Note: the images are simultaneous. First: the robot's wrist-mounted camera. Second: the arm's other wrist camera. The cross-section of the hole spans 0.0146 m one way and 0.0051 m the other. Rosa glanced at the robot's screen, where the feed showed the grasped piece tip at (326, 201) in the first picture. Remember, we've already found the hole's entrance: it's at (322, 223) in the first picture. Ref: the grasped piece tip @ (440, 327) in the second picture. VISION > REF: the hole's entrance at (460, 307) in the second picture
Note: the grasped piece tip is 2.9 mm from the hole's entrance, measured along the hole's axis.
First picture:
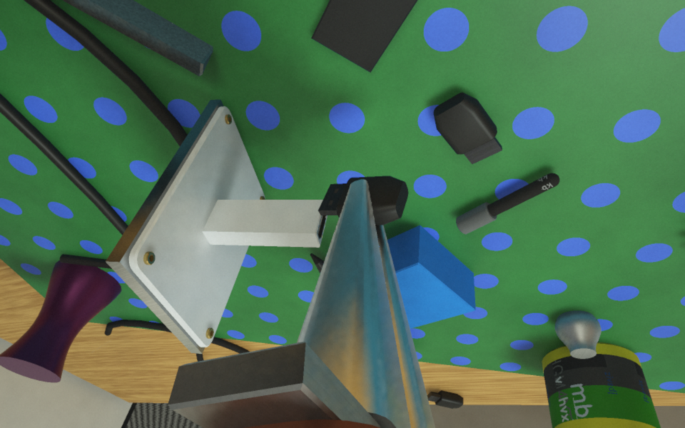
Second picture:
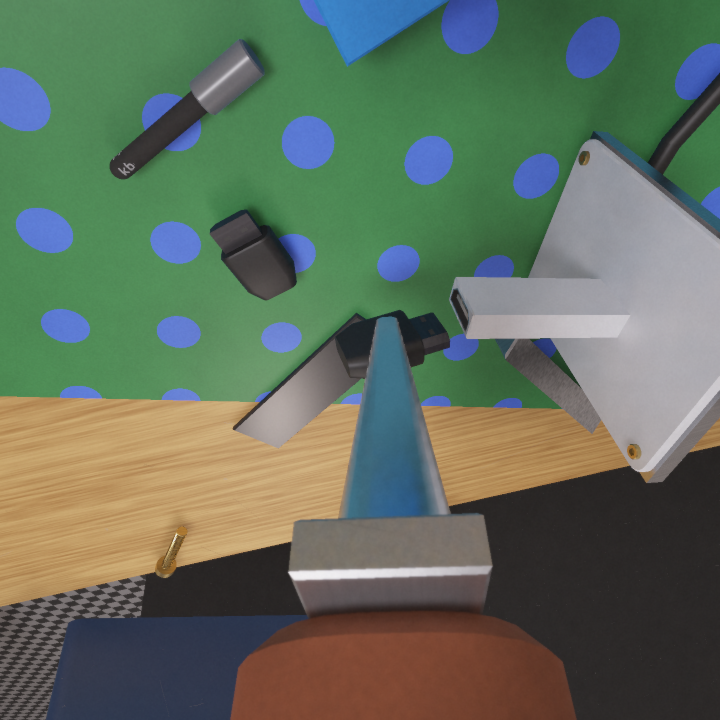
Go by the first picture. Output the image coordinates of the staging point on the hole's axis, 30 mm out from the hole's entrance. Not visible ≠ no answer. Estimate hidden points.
(398, 224)
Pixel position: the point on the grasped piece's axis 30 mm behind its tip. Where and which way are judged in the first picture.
(399, 199)
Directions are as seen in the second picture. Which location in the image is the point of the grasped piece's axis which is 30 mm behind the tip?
(345, 356)
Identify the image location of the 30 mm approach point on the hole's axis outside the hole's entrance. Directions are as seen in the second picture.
(356, 306)
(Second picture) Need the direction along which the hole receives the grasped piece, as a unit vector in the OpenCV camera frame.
[0.98, -0.02, 0.19]
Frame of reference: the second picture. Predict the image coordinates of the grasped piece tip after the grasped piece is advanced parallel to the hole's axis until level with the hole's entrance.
(449, 327)
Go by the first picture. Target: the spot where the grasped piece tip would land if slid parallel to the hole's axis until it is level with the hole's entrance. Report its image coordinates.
(318, 201)
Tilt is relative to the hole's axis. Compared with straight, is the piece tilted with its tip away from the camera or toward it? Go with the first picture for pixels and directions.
It's tilted with its tip away from the camera.
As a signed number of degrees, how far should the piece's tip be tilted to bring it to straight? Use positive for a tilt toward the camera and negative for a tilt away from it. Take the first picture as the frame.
+16°
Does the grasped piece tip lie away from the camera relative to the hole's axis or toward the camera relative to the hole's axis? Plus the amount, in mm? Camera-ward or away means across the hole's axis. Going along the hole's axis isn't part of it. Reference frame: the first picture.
Toward, 5.3 mm
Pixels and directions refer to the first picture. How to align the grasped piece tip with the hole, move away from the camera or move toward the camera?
Away
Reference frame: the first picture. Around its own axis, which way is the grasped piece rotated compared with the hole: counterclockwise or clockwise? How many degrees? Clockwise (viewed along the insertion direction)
Counterclockwise, 1 degree
